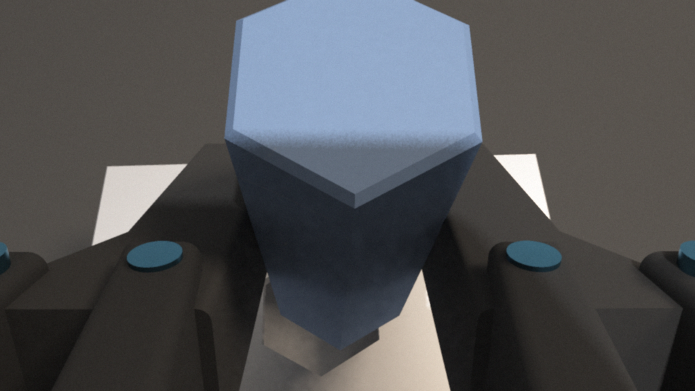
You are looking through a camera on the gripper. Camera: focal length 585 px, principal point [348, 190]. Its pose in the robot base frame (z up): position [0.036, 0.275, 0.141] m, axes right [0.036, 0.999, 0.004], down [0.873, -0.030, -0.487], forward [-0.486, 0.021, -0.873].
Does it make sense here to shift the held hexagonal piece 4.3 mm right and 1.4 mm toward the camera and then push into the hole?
No. That move goes the wrong way. Tilt the held hexagonal piece's rear end 4° away from the camera, pivoting on its lower end. Shift the held hexagonal piece 4.3 mm left and 1.4 mm toward the camera. Then slide it straight in.

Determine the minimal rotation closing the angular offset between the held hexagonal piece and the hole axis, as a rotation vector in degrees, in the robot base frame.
[1, -4, 0]

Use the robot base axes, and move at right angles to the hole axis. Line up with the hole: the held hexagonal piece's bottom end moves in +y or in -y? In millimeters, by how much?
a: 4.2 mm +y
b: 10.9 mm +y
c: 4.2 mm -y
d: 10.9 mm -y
c

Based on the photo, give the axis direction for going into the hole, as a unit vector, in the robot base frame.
[0.00, 0.00, -1.00]

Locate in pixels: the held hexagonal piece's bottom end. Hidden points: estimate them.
[340, 283]

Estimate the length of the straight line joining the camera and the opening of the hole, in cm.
12.1 cm

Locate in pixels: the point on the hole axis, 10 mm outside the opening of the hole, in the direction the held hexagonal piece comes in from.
[318, 292]

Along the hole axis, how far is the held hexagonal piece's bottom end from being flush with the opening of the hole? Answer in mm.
9.9 mm

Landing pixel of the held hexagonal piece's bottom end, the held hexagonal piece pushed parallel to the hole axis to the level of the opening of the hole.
[340, 300]
